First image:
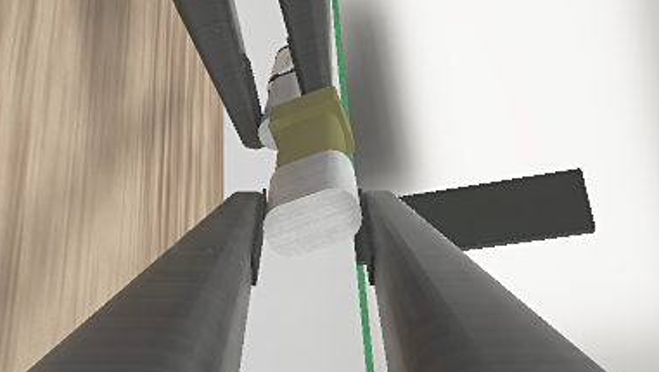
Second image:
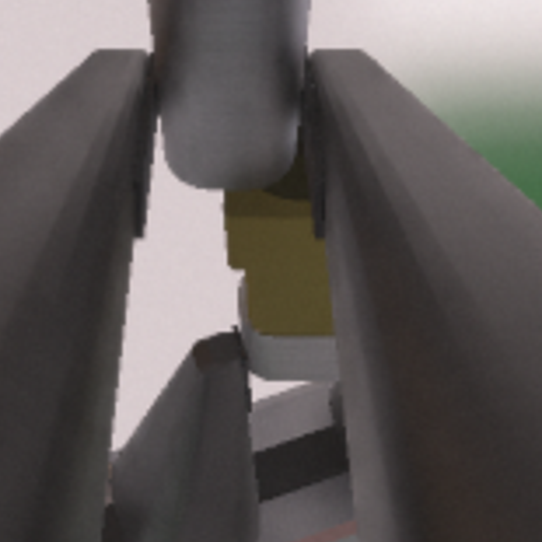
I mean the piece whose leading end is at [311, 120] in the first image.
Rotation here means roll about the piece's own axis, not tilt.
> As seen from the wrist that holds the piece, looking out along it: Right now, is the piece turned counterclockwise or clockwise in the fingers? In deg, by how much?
counterclockwise, 20°

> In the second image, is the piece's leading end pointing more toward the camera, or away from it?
toward

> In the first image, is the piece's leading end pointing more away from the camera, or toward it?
away
